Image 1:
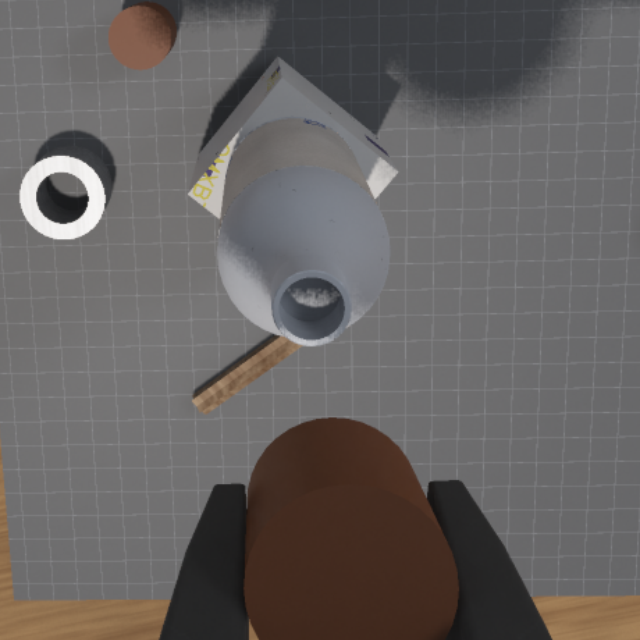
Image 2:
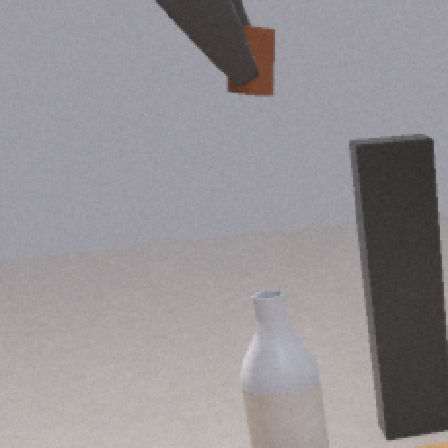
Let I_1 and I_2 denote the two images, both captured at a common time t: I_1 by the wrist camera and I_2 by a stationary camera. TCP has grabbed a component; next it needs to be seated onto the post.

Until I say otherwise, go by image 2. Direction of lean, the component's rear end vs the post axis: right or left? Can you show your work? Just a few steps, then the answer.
Leading end at x=250, y=93
20 mm back along its center line: x=250, y=44
If it were straight, that would be at x=243, y=44
The difference has a component of 7.6 px right
At about 2.35 px/mm, that's 7.6 / 2.35 = 3.2 mm
Its rear end leans asin(3.2 / 20) = 9° that way, so its leading end points left
Answer: Right

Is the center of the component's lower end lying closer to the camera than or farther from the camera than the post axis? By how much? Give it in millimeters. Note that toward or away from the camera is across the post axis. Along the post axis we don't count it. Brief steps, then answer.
Image 2: leading end at x=250, y=93, post at x=268, y=294
Image 1: leading end at x=333, y=501, post at x=311, y=308
Let g be the gap along the axis, d the offset away from image 2's camera, and s the offset to the right in image 2
s ≈ 5.3 mm
In image 2 it looks 87.7 mm out along the axis: 0.97 g + 0.25 d = 87.7
In image 1 it looks -1.0 mm across the axis (right is positive): -1.0 d - 0.03 s = -1.0
Solving: g = 90.2 mm, d = 0.8 mm
Answer: Farther, 0.8 mm

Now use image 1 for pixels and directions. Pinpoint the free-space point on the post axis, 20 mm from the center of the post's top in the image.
x=317, y=343

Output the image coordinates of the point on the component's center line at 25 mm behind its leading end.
x=349, y=580

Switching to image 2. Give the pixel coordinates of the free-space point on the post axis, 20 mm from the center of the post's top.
x=262, y=253

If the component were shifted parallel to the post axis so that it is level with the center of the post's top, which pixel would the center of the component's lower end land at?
x=279, y=292

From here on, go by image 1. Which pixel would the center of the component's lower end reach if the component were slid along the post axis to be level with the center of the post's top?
x=302, y=283

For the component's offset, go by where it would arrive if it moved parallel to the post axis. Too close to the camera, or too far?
Too close.

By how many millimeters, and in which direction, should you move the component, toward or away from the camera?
5.3 mm away from the camera

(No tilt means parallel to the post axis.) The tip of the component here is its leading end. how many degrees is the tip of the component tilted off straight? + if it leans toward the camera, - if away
-9°

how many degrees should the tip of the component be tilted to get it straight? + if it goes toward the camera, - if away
+9°
